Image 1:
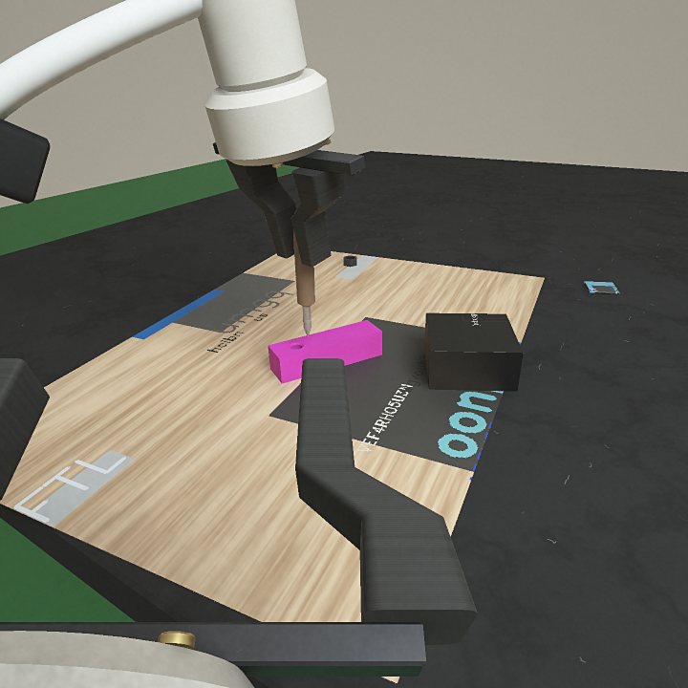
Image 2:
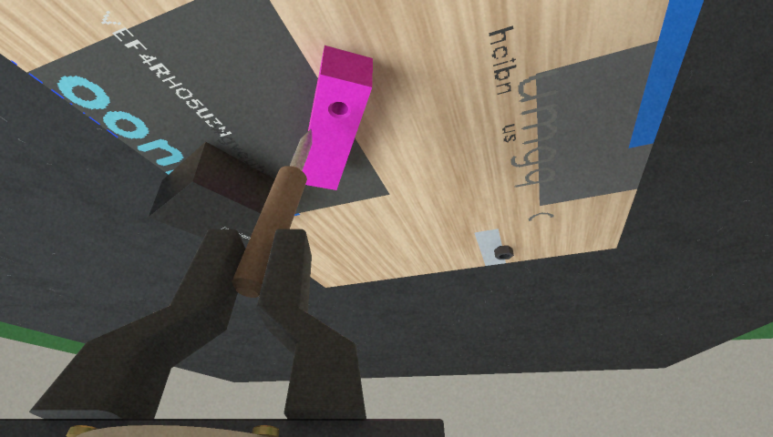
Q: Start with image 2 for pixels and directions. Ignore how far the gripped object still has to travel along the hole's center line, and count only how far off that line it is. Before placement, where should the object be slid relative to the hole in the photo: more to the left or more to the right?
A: It should be slid more to the right.
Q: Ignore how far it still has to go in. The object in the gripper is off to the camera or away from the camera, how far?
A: Away from the camera, 3 mm.
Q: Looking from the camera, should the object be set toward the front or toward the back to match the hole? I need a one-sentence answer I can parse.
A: It should be set toward the front.
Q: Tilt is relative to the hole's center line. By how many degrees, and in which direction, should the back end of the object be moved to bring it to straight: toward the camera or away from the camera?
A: 4°, away from the camera
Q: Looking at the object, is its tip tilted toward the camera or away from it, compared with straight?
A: away
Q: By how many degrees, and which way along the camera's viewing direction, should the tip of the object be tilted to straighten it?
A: 4° toward the camera
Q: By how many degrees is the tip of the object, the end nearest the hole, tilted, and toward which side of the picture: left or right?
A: 9° to the right
